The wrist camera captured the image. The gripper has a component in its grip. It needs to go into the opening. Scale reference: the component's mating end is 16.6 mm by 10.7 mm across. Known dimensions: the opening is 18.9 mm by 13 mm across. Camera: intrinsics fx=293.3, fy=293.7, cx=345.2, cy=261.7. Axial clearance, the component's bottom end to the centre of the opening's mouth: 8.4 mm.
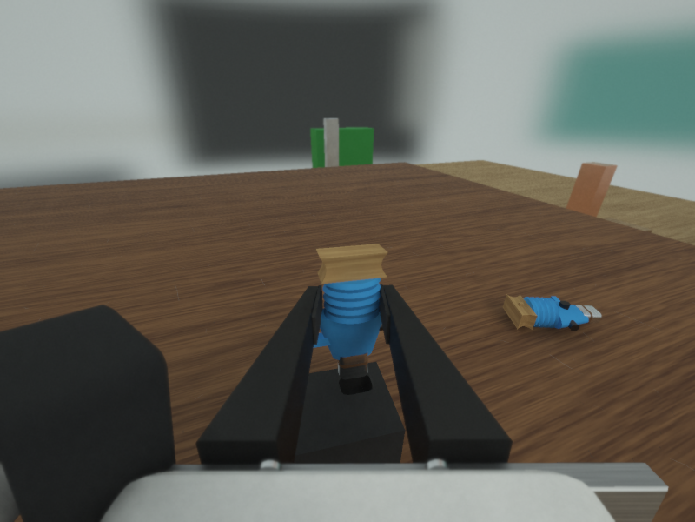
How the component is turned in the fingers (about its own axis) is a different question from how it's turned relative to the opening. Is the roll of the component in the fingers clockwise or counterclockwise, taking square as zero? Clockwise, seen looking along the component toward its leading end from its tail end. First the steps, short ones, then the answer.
Across its leading end, its midline runs from (339, 374) to (365, 369)
Square in the fingers, that would run from (339, 372) to (366, 371)
So it's rolled about 13° counterclockwise
=> counterclockwise

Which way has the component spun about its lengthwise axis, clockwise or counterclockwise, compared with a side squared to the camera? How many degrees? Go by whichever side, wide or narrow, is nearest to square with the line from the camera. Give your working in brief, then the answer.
Across its leading end, its midline runs from (339, 374) to (365, 369)
Square to the camera, that would run from (339, 372) to (366, 371)
So it's rolled about 13° counterclockwise
=> counterclockwise, 13 deg

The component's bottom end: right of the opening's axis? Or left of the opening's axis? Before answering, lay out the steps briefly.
Leading end at (352, 371), opening at (355, 382)
Gap along the axis ≈ 8.4 mm
Pushed straight in, it lands at (352, 382)
Its miss has a component of 2.9 px left
Scale that way ≈ 1.7 px/mm
Offset = 2.9 / 1.7 = 1.7 mm
=> left

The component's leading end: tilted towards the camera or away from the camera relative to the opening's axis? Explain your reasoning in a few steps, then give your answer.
If it were straight, the component would be seen about 42° from end-on
It's seen about 50° from end-on
Its tail end leans 50 - 42 = 8° away from the camera, so its leading end points towards the camera
=> towards

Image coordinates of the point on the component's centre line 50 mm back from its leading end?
(351, 293)

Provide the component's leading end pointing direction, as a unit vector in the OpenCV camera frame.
[0.02, 0.94, 0.34]

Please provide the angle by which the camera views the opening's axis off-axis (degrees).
40 deg

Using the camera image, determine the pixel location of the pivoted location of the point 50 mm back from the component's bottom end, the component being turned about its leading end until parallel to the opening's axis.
(353, 299)

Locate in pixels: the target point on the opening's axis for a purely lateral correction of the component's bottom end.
(355, 372)
